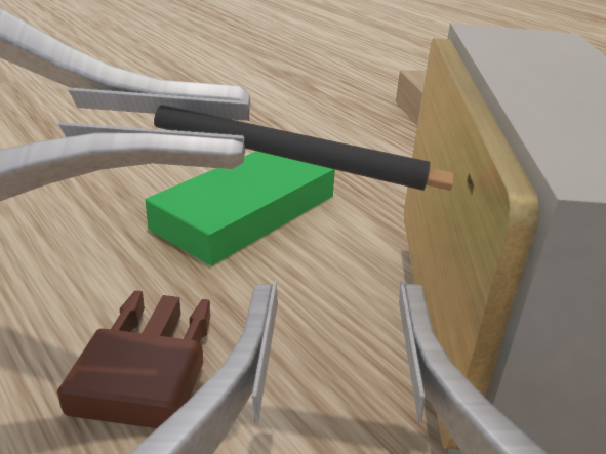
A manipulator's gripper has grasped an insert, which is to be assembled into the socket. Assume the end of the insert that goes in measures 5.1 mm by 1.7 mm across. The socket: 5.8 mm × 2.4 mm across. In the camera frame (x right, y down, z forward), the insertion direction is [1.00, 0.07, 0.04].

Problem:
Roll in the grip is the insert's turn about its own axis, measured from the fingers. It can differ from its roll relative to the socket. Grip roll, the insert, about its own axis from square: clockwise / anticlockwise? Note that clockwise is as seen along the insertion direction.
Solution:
Anticlockwise
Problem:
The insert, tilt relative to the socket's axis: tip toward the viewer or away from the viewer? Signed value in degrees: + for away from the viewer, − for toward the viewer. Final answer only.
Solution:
-5
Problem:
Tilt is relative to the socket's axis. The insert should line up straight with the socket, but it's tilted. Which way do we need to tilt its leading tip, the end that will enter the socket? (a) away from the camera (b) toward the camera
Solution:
a
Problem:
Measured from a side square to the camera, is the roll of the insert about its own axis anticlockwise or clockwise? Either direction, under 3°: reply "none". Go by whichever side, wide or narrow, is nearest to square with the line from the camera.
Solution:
Clockwise
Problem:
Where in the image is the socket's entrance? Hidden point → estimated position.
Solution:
[470, 184]
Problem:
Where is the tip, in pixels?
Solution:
[451, 181]
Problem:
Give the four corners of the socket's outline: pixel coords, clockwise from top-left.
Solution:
[468, 172], [474, 186], [471, 197], [466, 182]
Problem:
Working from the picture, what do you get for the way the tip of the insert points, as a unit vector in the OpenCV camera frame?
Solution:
[0.97, 0.22, -0.03]
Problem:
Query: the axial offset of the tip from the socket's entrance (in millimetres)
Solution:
3.3 mm
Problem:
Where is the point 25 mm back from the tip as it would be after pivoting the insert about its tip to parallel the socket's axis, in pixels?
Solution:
[326, 172]
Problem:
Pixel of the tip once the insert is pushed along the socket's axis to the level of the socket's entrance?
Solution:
[468, 182]
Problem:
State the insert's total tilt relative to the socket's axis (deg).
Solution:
10°
